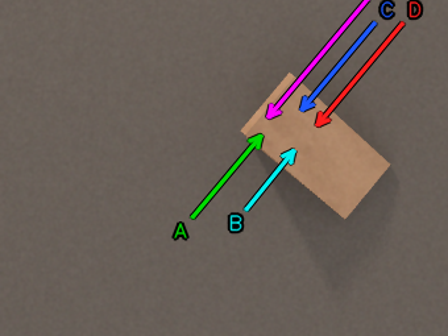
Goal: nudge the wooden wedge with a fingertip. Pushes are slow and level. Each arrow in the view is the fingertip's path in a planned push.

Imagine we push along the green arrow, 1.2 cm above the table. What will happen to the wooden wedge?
It slides, and turns clockwise by about 25° (seen from above).
